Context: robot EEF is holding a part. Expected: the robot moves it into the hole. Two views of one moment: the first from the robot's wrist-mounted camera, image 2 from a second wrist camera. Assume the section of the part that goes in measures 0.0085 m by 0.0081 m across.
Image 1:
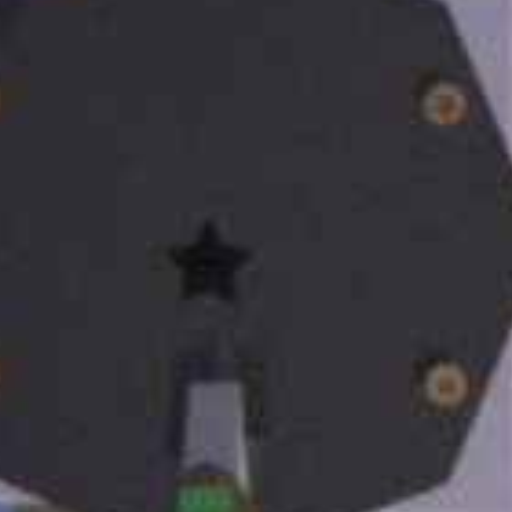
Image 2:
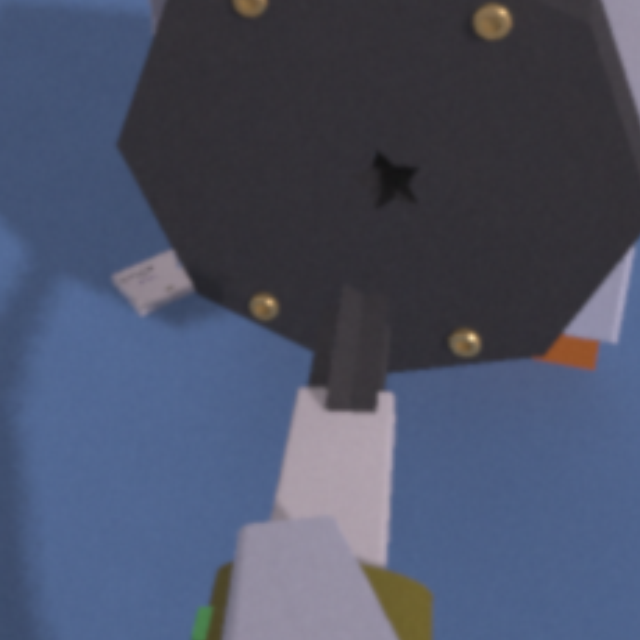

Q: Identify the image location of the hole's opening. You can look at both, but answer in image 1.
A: (208, 265)
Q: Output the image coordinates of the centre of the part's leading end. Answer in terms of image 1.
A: (219, 363)
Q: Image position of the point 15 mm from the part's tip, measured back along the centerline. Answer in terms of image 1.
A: (218, 444)
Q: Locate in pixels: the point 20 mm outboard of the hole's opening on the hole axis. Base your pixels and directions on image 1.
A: (205, 316)
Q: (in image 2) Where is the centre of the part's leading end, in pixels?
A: (358, 310)
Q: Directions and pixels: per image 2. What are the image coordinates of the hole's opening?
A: (387, 181)
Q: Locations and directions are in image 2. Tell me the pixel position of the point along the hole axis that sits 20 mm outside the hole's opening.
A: (358, 270)
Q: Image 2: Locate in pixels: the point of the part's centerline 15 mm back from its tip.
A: (345, 407)
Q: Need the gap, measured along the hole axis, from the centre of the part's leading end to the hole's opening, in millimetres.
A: 28.7 mm
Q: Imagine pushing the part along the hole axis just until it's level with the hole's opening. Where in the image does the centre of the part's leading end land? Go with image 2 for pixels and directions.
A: (400, 174)
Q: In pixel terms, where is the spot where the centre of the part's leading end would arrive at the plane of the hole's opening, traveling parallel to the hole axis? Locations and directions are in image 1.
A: (221, 281)
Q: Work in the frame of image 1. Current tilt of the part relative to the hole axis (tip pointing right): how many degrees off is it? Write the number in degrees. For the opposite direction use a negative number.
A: 0
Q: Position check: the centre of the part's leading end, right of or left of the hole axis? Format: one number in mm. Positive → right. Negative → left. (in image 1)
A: 1.5
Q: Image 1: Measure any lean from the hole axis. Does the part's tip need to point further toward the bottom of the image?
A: Yes
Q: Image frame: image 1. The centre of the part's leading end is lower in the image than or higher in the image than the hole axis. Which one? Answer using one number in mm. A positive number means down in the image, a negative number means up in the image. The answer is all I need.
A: 1.8
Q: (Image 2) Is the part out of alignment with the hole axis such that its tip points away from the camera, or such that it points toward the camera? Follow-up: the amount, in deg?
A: Away, 1°
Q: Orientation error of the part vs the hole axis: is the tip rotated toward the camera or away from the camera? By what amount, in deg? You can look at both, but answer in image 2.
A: Away, 1°
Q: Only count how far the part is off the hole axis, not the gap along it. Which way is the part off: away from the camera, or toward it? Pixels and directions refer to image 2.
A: toward
